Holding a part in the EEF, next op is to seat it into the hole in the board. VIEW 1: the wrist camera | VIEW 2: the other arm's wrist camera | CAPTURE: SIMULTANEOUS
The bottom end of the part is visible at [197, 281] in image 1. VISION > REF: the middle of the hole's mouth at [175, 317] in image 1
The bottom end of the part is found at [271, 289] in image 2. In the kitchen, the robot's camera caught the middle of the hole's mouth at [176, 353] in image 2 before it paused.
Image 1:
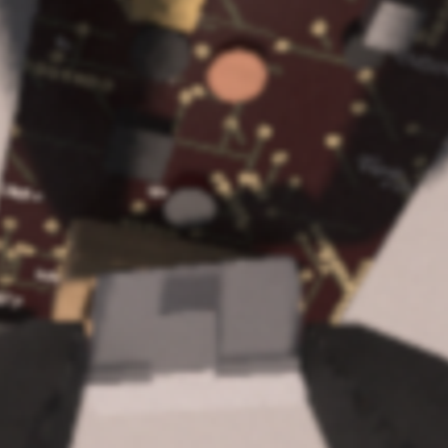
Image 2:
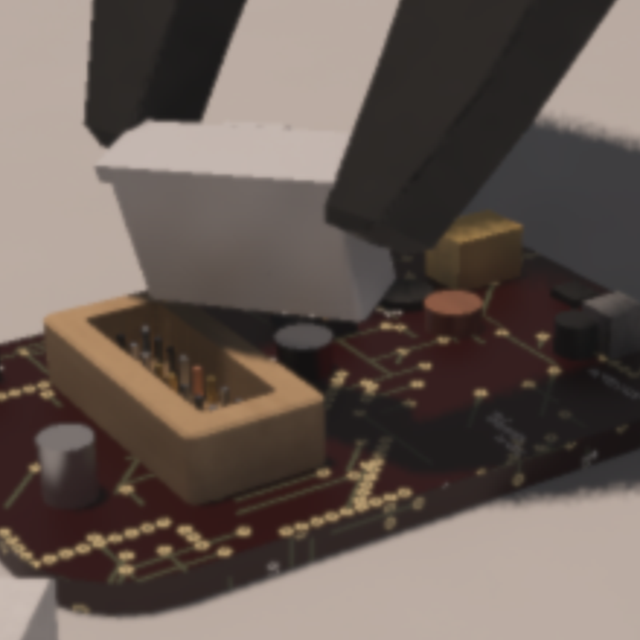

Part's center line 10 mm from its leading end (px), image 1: [194, 347]
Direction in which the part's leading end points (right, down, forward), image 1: [0.06, -0.88, 0.46]
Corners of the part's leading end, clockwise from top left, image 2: [186, 256], [398, 277], [364, 324], [147, 300]
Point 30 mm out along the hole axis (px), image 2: [157, 71]
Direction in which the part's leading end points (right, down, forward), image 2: [0.20, 0.72, 0.66]
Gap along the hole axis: 0.44 cm
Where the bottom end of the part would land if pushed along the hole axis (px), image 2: [272, 326]
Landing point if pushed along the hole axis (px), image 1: [197, 259]
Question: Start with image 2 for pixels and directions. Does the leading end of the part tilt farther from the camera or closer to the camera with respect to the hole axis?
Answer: Farther
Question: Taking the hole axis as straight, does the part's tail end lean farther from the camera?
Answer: No
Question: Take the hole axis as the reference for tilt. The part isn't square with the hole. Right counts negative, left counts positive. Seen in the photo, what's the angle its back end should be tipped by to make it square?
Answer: -12°
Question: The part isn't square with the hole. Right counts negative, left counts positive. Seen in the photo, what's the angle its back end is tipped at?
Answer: 12°
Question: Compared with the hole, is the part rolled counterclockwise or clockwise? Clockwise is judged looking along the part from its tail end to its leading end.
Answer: Counterclockwise
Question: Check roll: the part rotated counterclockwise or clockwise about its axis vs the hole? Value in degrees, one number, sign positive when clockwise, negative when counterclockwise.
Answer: -30
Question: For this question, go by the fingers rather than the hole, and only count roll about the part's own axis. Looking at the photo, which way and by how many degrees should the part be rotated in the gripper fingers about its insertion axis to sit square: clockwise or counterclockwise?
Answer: clockwise, 15°
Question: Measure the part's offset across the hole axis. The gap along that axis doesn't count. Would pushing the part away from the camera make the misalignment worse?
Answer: Yes
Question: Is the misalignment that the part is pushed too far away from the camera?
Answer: Yes
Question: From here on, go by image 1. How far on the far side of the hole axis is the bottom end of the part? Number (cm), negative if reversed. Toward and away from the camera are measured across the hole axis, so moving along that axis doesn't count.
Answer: -1.15
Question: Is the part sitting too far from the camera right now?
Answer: No
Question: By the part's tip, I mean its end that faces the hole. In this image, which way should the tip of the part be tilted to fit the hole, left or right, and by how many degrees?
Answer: Left, 2 degrees
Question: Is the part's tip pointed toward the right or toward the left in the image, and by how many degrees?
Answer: Toward the right, 2°
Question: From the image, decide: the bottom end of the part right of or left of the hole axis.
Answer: Right
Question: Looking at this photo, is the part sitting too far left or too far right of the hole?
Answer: It's sitting too far right.
